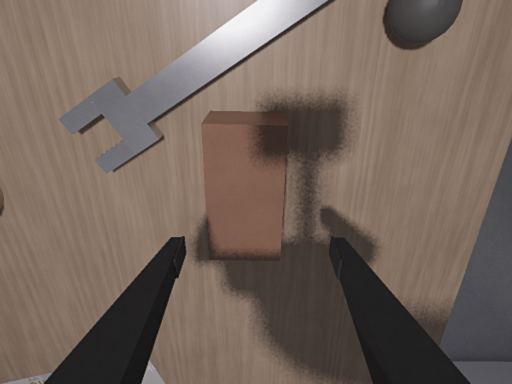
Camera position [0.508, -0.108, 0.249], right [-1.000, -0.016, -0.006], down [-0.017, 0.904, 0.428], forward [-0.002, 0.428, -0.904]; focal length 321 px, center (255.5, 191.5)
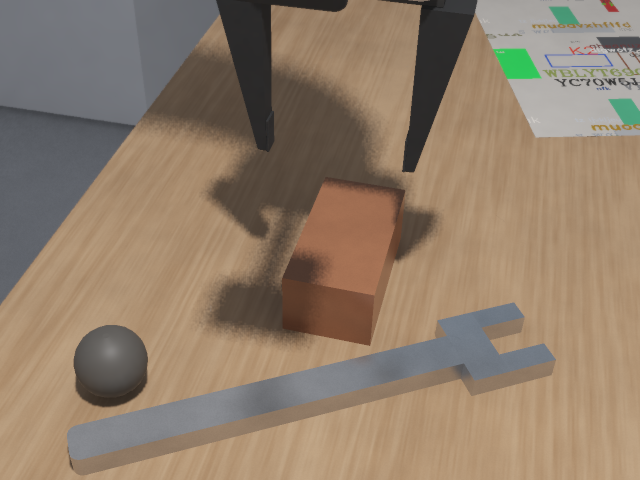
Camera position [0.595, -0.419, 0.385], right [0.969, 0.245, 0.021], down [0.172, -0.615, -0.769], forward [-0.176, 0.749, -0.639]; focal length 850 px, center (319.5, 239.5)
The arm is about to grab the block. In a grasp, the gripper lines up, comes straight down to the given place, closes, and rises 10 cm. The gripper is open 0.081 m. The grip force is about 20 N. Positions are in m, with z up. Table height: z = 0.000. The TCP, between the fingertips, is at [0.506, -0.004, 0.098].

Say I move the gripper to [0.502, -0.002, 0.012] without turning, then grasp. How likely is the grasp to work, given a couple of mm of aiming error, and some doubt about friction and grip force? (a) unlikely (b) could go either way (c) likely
b

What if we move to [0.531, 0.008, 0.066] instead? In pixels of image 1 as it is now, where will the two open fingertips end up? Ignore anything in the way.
[159, 230] and [280, 230]

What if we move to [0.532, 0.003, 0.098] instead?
[141, 253] and [283, 254]

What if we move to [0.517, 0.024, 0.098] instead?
[171, 282] and [306, 283]

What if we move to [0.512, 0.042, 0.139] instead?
[164, 365] and [323, 366]

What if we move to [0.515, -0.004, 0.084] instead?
[176, 231] and [311, 231]

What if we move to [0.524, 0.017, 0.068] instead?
[171, 244] and [291, 244]

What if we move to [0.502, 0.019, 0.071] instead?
[202, 249] and [323, 250]
